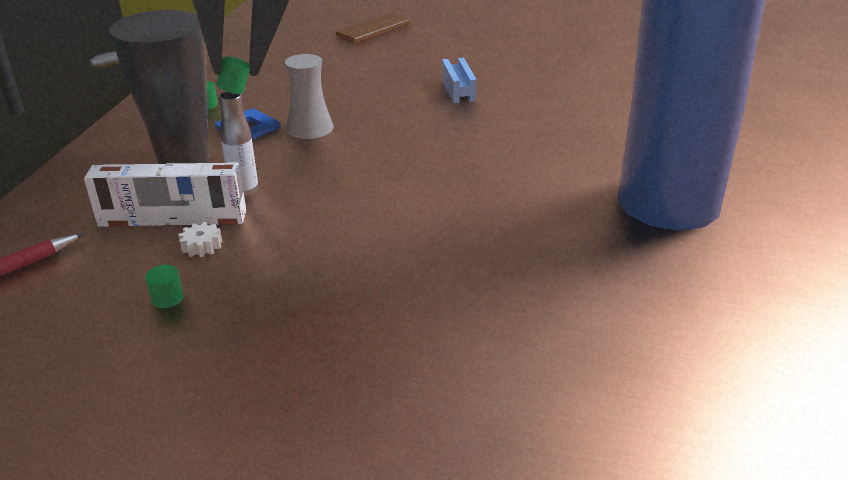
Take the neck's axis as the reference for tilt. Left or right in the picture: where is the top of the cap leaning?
Right
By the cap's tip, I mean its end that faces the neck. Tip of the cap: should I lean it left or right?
Right.
